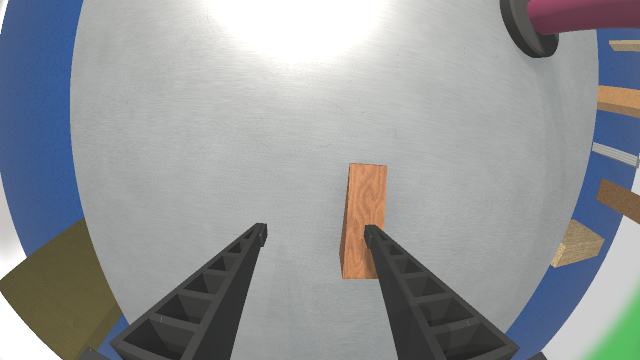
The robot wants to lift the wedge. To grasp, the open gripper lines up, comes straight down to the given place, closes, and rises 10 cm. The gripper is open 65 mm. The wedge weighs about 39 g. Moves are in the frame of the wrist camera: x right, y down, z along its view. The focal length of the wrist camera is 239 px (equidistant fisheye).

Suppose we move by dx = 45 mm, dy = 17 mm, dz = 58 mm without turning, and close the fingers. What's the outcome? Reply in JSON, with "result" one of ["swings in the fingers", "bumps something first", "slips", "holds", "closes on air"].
{"result": "holds"}

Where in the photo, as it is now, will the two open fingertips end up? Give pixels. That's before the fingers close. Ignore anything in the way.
(330, 235) and (398, 234)

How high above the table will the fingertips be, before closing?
10 mm

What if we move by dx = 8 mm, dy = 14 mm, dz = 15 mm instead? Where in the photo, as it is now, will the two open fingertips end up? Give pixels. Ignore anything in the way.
(282, 243) and (369, 244)

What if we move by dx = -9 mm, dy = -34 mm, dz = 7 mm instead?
(256, 178) and (349, 180)

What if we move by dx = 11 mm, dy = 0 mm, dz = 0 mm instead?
(282, 229) and (379, 230)
